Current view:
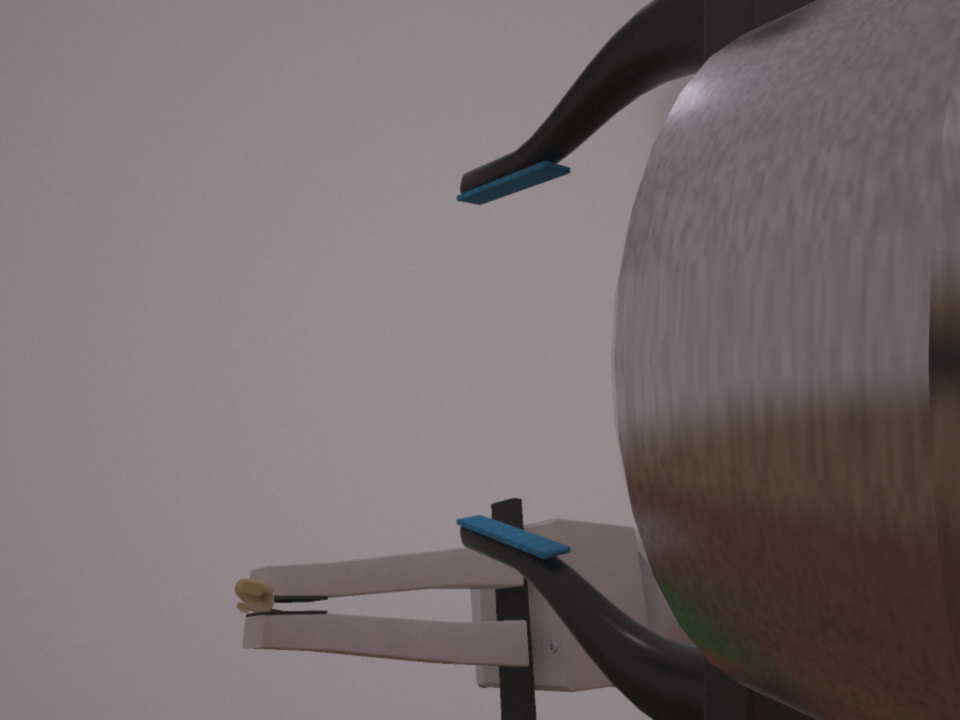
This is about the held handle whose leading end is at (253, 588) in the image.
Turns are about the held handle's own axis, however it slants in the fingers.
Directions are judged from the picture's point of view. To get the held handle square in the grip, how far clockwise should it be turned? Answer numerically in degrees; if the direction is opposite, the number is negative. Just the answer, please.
-12
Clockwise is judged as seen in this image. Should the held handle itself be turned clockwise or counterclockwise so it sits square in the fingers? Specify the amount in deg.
counterclockwise, 12°
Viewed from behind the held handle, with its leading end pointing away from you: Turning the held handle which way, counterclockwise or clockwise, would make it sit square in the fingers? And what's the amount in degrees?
clockwise, 12°
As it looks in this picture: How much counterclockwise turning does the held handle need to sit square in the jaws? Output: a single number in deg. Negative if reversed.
12
